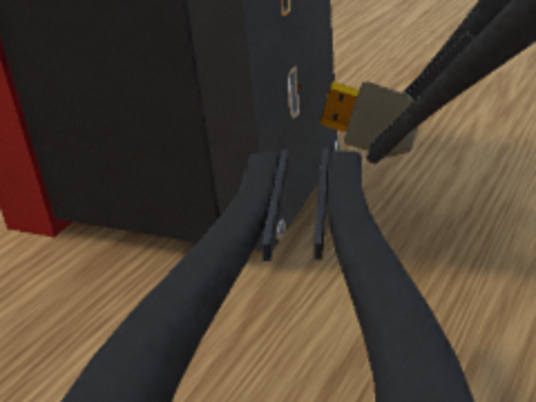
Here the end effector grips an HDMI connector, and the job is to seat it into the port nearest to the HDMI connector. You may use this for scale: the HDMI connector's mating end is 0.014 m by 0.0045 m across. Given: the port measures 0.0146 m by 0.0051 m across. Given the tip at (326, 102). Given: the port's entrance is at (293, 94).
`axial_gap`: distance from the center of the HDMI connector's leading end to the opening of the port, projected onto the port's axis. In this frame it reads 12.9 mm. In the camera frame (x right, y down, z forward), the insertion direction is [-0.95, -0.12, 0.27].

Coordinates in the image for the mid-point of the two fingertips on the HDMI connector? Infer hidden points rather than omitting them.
(380, 136)
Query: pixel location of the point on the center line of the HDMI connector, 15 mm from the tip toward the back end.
(371, 117)
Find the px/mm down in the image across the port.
3.1
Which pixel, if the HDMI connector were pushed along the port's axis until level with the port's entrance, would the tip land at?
(288, 99)
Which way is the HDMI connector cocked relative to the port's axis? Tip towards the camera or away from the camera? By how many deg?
11° towards
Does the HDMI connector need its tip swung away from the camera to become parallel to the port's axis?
yes
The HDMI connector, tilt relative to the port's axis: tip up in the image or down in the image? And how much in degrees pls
12° up
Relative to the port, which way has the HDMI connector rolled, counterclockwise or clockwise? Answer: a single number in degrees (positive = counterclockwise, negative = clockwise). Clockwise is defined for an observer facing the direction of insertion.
-24
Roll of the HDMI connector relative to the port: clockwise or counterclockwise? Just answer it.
clockwise
